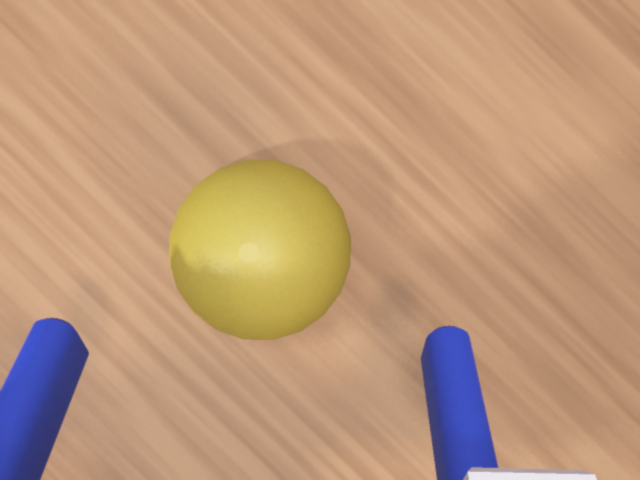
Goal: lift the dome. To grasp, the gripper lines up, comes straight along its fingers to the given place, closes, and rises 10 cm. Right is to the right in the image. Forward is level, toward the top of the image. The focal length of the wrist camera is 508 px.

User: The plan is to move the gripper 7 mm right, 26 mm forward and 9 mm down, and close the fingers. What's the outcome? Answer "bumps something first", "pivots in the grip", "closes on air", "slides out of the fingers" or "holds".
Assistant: slides out of the fingers

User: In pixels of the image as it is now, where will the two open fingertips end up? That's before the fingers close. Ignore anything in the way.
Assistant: (135, 215) and (448, 221)

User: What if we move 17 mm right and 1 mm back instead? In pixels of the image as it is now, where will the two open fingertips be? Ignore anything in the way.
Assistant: (167, 341) and (506, 348)
